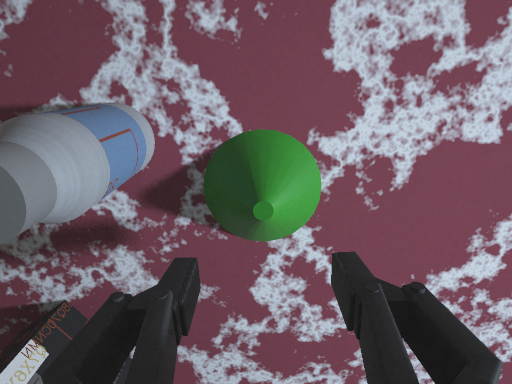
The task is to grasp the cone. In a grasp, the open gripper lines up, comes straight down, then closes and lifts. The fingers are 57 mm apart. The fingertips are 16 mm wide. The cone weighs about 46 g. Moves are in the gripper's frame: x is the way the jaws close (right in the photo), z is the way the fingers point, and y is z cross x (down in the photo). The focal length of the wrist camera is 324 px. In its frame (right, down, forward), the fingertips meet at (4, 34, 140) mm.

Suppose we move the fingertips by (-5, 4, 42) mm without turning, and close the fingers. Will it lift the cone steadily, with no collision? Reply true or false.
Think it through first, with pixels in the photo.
Open fingertips: (203, 237) and (305, 233)
Their height above the table: 19 mm
Way in: clear.
The fingers overlap it by 6 mm from their tips.
They meet a corner or a slope.
That's too steep for friction to hold.
Answer: false

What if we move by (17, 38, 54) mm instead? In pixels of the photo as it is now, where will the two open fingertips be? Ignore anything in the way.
(247, 275) and (338, 272)

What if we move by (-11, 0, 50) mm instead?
(195, 224) and (294, 221)

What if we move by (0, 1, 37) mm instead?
(211, 235) and (316, 231)
